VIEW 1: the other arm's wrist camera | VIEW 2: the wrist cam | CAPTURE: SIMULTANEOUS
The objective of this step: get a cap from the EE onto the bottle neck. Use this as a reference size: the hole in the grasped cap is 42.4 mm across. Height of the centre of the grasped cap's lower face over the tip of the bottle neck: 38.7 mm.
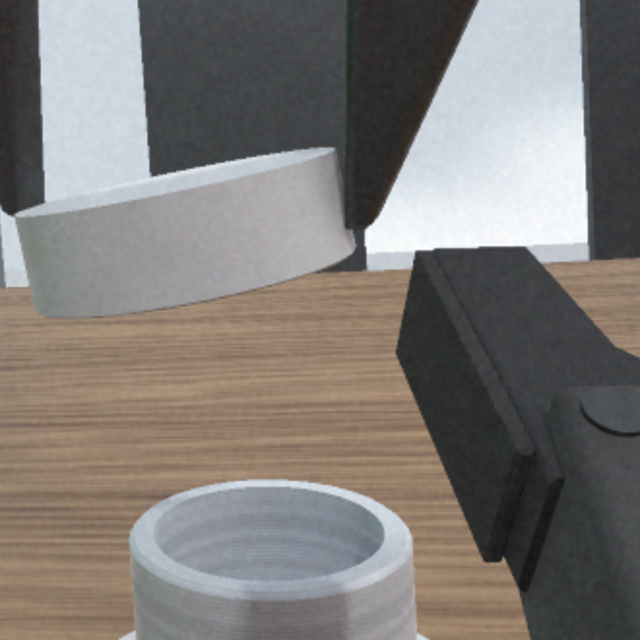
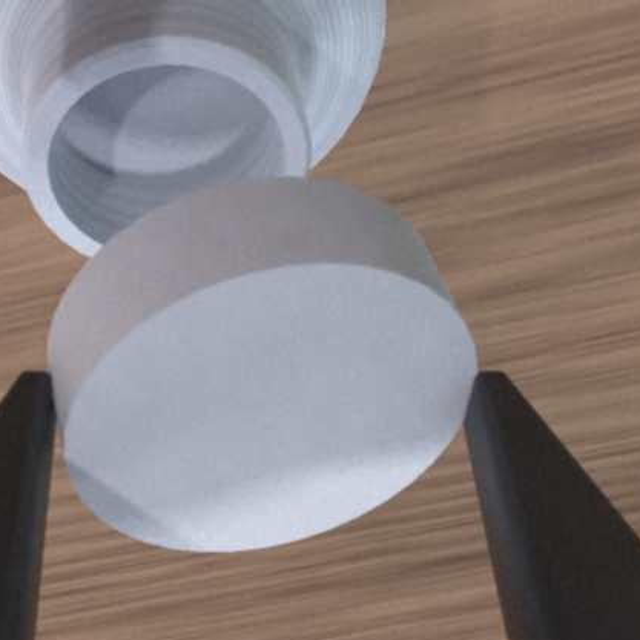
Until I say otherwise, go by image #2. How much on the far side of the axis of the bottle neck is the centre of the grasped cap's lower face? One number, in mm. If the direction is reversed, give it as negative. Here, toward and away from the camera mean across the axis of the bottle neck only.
-4.5
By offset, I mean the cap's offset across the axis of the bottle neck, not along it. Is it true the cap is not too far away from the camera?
Yes
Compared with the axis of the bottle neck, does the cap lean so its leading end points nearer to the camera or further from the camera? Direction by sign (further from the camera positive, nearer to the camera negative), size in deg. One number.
-1
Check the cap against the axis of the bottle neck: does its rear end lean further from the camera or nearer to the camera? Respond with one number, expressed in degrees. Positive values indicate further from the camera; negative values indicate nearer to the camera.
1
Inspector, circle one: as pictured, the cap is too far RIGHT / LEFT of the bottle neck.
Right
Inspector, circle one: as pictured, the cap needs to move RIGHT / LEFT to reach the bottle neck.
Left
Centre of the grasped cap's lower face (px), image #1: (192, 277)
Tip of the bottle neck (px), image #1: (266, 529)
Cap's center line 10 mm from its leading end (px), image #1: (177, 208)
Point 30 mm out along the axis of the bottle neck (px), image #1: (254, 329)
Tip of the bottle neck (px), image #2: (167, 168)
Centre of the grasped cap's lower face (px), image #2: (244, 335)
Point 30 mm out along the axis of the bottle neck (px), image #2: (178, 317)
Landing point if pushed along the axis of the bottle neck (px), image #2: (219, 136)
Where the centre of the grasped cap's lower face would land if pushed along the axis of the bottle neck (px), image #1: (210, 538)
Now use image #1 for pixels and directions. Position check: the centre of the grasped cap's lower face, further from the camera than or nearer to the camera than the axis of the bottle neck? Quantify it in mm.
3.1 mm nearer
